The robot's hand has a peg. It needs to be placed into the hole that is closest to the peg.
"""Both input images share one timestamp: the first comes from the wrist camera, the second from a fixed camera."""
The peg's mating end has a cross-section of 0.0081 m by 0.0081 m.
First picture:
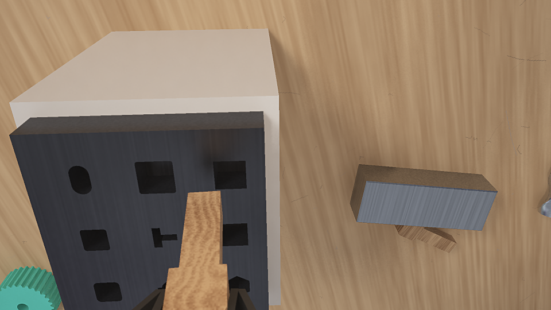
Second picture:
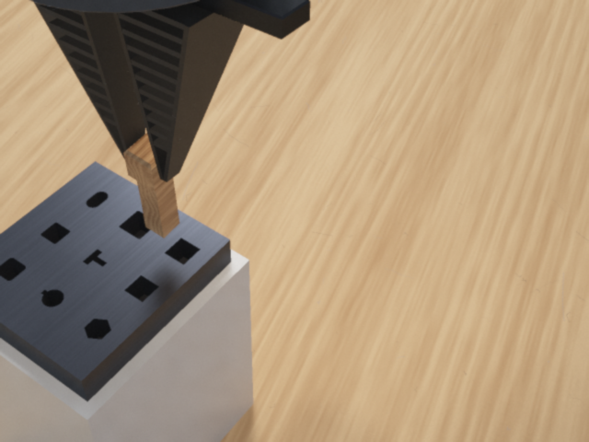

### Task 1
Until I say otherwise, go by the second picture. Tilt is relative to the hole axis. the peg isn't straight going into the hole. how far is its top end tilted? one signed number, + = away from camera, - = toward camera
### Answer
-5°
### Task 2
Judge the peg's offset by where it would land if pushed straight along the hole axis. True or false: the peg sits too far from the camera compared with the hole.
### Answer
True
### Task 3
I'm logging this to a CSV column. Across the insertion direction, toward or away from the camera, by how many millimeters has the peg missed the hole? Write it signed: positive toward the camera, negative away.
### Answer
-2.9
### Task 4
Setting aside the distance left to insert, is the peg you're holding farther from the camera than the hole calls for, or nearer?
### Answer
Farther
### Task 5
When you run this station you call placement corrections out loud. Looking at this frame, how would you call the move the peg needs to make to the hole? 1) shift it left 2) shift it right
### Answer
2
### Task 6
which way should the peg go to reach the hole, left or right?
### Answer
right
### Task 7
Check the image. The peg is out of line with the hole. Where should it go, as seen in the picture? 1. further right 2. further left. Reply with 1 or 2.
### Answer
1
